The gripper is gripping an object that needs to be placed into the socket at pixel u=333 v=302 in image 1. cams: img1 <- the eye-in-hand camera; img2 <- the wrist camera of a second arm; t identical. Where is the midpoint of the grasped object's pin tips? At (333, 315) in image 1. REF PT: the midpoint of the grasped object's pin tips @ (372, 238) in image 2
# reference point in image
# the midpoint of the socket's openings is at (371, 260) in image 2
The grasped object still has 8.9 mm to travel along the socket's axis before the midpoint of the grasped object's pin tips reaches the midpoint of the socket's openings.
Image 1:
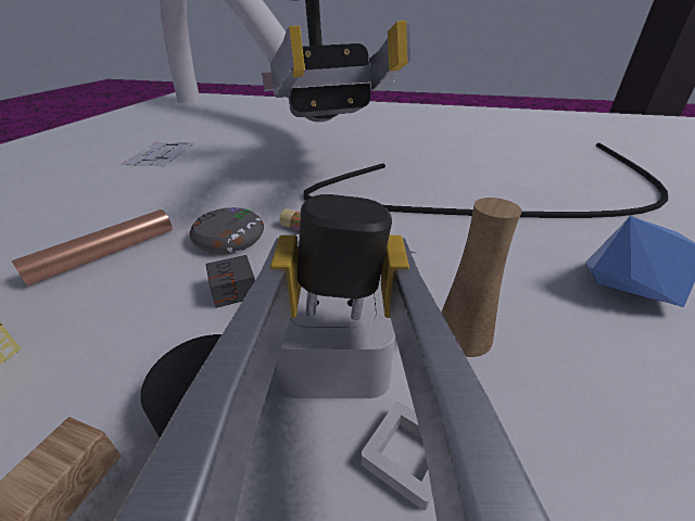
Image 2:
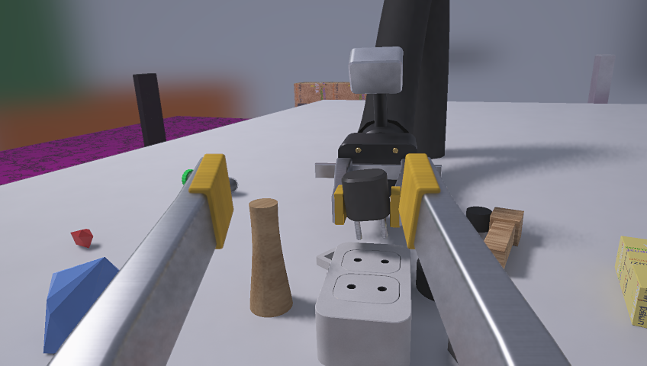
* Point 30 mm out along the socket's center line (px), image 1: (331, 250)
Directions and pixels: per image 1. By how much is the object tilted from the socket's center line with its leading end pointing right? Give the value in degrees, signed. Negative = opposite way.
-7
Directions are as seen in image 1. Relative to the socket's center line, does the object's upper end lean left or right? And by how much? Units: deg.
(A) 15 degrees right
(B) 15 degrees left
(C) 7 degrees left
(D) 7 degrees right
D
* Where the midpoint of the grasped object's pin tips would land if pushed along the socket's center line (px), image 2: (372, 249)
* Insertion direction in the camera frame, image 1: [0.00, 0.82, 0.57]
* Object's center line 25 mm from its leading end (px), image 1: (339, 267)
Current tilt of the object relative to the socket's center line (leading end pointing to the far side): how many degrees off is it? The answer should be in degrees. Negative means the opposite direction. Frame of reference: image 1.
-1
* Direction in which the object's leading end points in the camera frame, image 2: [0.16, 0.94, 0.30]
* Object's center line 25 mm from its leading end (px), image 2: (367, 206)
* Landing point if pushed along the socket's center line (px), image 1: (333, 330)
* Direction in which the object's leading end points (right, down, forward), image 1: [-0.12, 0.83, 0.55]
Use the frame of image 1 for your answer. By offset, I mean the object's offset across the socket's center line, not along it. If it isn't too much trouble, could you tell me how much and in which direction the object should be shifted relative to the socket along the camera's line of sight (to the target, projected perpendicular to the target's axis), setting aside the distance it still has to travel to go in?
18.0 mm away from the camera
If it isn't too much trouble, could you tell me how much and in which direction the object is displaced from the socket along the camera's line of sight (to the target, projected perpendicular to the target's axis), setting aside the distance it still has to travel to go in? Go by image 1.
18.0 mm toward the camera
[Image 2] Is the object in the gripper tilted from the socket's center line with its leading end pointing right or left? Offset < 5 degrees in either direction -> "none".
Right
